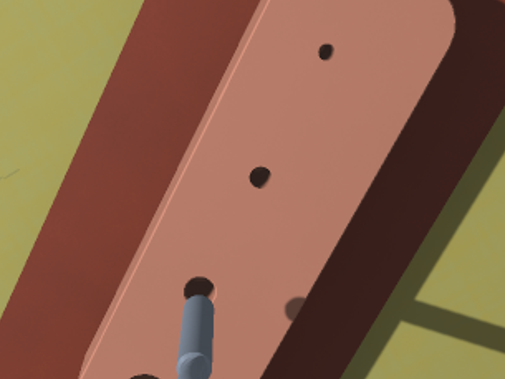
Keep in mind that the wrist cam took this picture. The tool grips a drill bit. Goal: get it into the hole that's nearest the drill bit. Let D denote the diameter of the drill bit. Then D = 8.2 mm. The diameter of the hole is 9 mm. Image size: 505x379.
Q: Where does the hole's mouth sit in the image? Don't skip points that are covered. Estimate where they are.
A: (200,292)
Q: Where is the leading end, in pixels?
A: (198,308)
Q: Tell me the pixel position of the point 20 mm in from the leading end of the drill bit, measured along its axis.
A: (196,335)
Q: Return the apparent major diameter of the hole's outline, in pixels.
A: 30
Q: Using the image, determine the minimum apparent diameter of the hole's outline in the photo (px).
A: 28
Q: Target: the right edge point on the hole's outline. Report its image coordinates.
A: (215,292)
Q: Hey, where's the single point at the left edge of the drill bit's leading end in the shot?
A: (186,308)
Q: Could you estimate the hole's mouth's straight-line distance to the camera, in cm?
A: 28.2 cm
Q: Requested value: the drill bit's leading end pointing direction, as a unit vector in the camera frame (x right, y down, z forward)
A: [0.04, -0.35, 0.94]
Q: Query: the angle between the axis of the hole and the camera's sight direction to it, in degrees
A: 19
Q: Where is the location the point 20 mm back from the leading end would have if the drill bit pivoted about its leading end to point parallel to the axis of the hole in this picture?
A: (198,336)
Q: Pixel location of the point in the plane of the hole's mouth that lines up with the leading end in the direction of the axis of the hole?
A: (199,279)
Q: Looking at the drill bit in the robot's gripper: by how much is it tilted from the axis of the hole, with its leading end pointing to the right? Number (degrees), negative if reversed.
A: 1
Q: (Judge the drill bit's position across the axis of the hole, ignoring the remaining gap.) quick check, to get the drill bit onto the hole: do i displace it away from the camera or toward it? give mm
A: away from the camera, 3.9 mm
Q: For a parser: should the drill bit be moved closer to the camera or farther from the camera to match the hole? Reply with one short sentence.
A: It should be moved farther from the camera.
